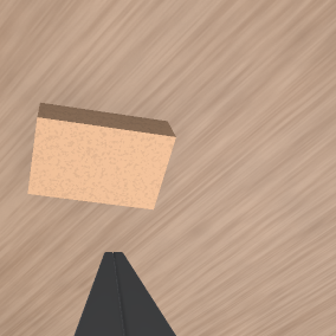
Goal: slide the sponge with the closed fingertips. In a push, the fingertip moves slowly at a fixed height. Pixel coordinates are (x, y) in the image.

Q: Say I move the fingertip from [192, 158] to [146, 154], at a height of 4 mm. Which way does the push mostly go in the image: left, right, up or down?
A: left

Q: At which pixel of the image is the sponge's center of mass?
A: [98, 157]

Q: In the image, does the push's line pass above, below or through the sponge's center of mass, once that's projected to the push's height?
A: Through it

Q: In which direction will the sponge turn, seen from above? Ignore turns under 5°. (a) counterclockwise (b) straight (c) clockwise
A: b
